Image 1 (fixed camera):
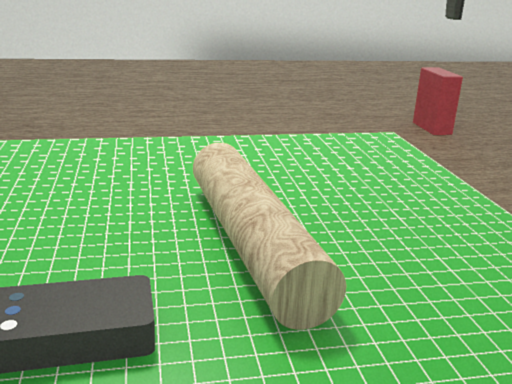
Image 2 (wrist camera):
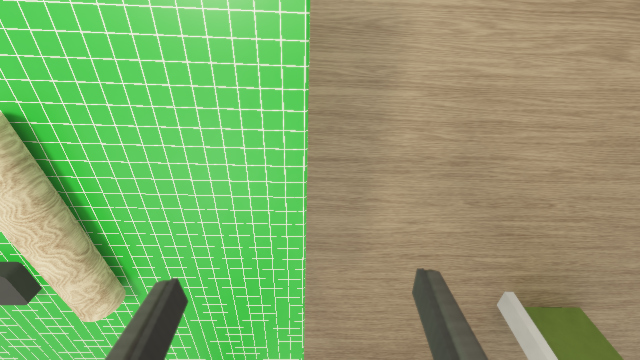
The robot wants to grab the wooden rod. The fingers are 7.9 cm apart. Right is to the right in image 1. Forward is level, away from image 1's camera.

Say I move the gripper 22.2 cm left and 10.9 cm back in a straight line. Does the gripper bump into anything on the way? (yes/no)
no
